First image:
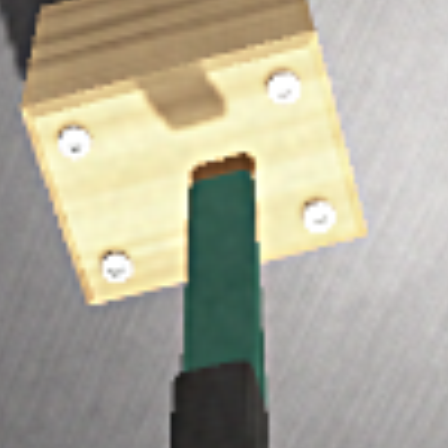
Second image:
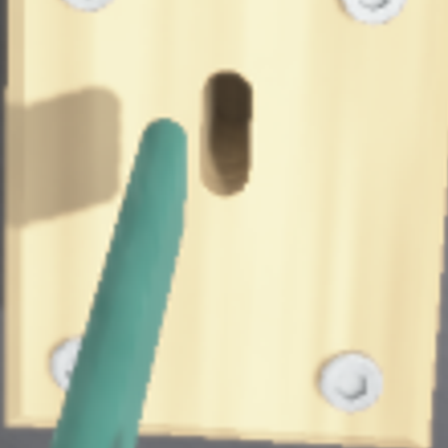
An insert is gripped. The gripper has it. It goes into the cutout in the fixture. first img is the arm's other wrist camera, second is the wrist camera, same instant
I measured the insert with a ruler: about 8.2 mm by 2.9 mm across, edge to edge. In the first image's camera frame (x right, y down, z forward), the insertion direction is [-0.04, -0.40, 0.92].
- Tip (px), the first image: (221, 186)
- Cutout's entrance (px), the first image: (223, 170)
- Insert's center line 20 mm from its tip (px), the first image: (222, 267)
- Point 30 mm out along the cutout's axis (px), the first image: (233, 286)
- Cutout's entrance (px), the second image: (225, 134)
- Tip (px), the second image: (163, 181)
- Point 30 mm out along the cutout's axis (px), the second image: (190, 294)
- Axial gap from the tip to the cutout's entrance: 11 mm
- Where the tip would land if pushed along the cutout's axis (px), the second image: (177, 129)
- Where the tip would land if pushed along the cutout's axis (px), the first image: (218, 148)

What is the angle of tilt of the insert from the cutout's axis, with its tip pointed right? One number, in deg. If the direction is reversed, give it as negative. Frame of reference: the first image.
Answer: 2

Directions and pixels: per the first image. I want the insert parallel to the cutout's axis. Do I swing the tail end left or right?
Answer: Right

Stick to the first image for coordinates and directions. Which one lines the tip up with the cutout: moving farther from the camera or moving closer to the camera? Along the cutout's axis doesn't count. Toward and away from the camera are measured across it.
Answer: Farther

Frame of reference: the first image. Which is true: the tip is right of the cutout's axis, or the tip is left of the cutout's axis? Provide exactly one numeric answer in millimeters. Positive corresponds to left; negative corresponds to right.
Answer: 0

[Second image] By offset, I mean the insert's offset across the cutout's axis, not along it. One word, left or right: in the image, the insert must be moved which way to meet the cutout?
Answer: right
